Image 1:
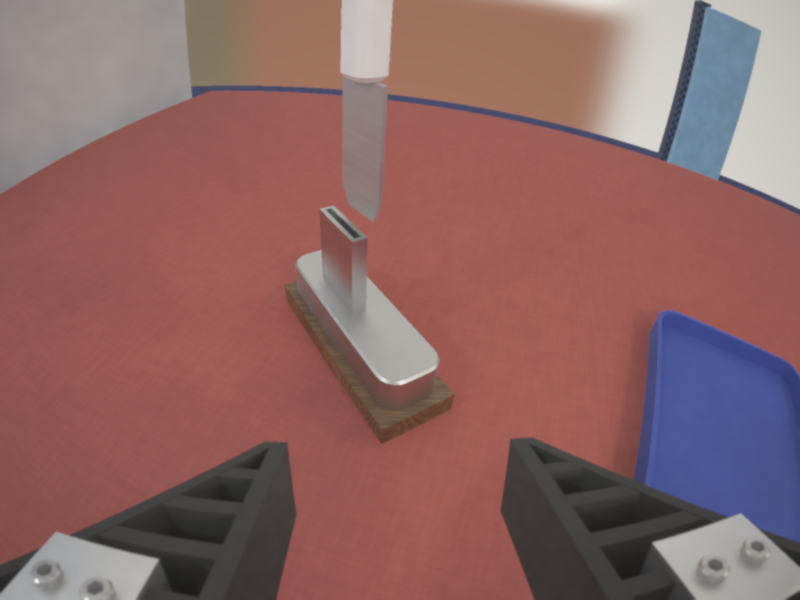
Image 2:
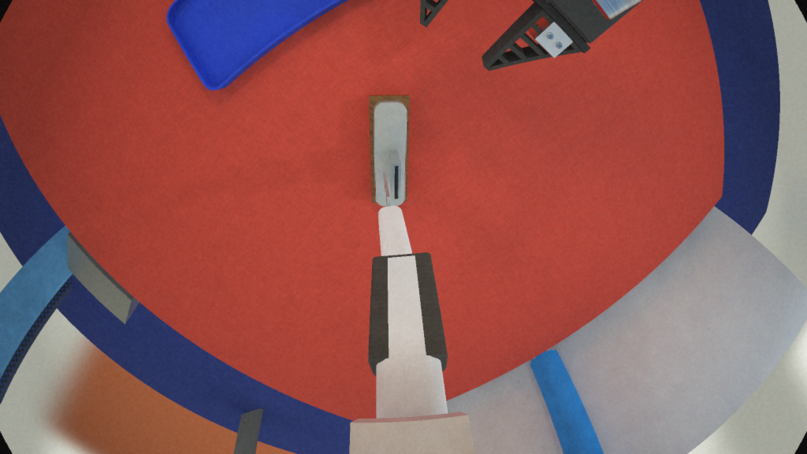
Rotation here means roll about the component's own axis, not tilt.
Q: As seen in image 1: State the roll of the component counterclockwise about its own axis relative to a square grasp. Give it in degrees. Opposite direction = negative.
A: 0

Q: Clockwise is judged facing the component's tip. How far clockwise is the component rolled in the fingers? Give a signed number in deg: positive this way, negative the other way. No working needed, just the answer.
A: 0
